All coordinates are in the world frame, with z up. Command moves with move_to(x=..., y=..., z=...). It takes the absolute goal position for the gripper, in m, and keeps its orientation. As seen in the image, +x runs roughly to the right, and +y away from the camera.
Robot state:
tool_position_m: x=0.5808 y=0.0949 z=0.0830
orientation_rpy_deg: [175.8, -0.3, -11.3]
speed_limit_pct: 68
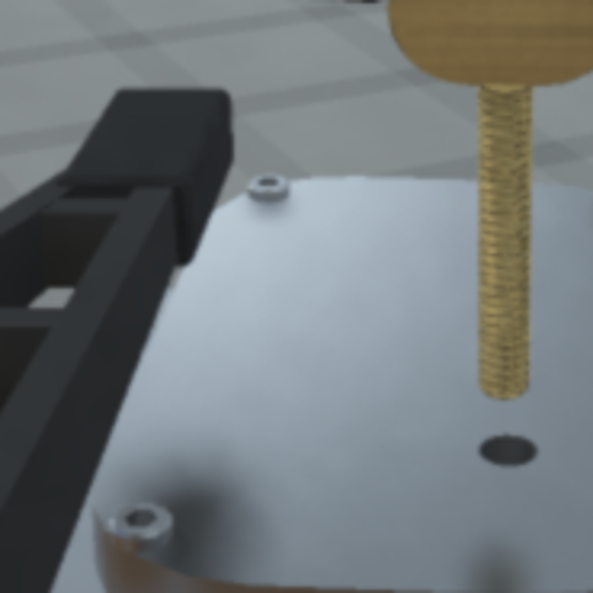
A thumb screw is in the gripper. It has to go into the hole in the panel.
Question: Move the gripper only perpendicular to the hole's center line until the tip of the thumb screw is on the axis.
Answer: move_to(x=0.5811, y=0.0988, z=0.0830)

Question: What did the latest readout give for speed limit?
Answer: 68%

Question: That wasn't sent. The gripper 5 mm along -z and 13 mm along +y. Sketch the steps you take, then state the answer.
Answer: Now at x=0.5808 y=0.0949 z=0.0830
Move by x=0.0000 y=0.0130 z=-0.0050
x: 0.5808 + 0.0000 = 0.5808
y: 0.0949 + 0.0130 = 0.1079
z: 0.0830 - 0.0050 = 0.0780
So: move_to(x=0.5808, y=0.1079, z=0.0780)
